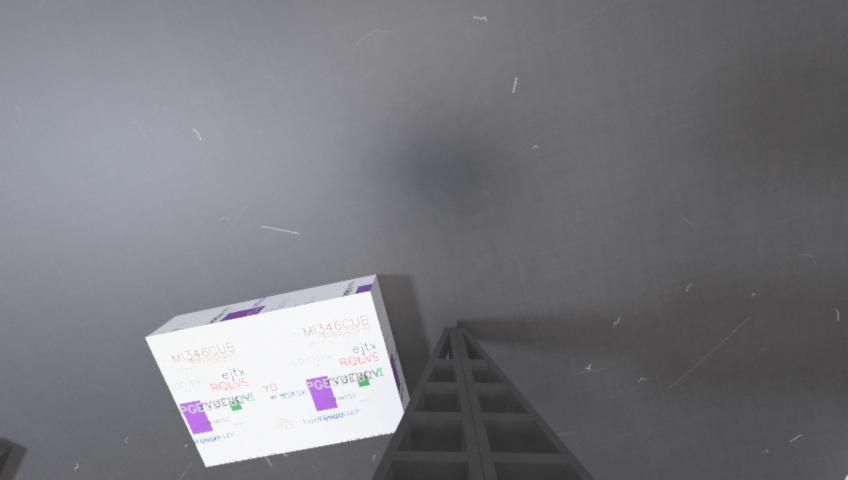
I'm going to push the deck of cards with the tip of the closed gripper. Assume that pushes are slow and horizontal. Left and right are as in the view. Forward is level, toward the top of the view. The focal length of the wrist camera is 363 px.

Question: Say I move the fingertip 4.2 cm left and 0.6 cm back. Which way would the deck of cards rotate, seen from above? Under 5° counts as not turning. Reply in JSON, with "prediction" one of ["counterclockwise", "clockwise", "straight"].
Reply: {"prediction": "straight"}

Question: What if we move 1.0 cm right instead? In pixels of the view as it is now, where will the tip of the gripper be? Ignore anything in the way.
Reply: (477, 336)
